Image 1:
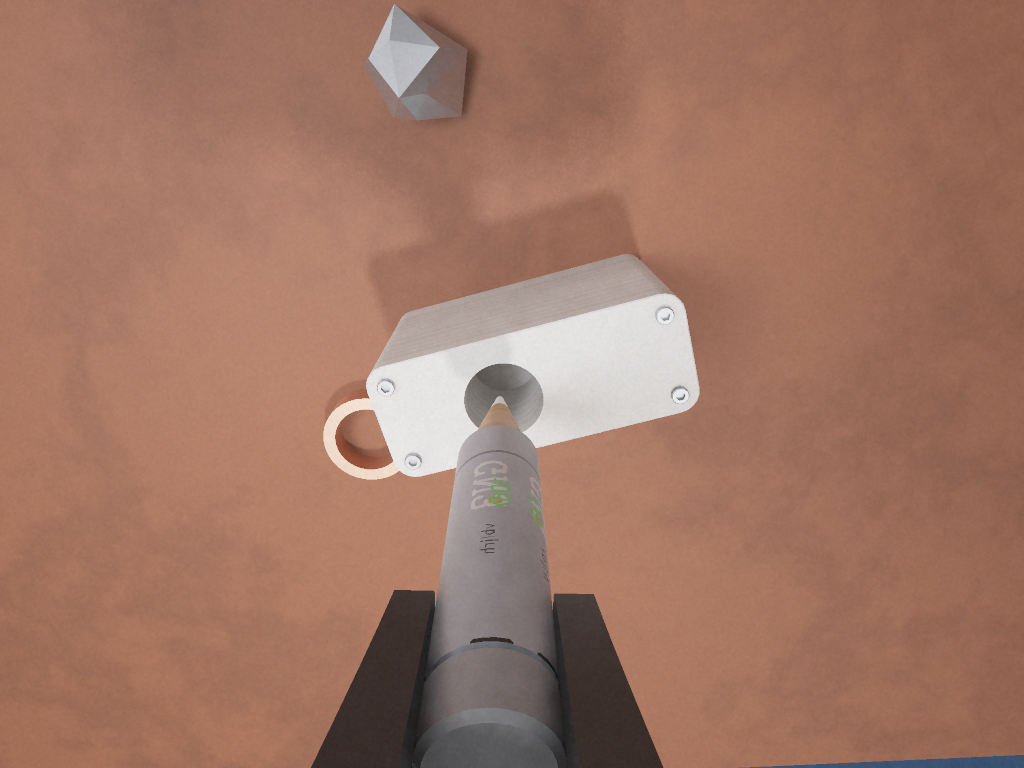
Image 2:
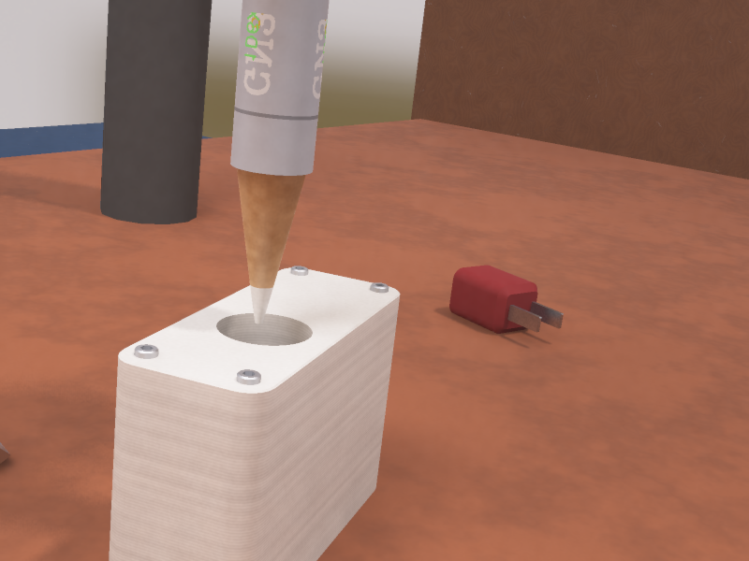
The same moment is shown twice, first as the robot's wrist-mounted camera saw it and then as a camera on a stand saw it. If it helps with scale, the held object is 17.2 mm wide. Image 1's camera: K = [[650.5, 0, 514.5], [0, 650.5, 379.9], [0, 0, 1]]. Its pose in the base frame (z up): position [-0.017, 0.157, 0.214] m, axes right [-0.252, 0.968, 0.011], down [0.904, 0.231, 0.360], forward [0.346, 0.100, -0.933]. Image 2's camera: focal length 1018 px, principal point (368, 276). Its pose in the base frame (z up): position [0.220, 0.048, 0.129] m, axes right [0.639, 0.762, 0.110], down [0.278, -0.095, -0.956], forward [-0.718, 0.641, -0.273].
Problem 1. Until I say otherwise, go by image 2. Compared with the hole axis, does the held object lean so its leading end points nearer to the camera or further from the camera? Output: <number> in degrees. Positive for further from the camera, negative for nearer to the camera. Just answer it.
0.0
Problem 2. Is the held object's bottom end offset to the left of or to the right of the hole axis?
left
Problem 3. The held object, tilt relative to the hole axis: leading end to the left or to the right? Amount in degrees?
0.0°
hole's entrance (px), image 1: (503, 400)
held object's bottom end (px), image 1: (499, 399)
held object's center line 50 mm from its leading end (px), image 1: (497, 500)
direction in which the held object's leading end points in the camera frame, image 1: [-0.01, -0.36, 0.93]
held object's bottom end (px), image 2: (258, 322)
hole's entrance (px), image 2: (264, 328)
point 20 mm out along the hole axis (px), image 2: (272, 240)
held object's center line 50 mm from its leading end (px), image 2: (278, 92)
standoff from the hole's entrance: 1 mm
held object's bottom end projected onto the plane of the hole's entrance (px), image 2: (258, 328)
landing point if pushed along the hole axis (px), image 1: (499, 397)
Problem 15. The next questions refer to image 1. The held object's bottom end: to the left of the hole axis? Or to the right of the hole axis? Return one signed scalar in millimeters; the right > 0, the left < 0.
-1
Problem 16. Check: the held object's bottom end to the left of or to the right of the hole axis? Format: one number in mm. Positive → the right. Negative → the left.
-1
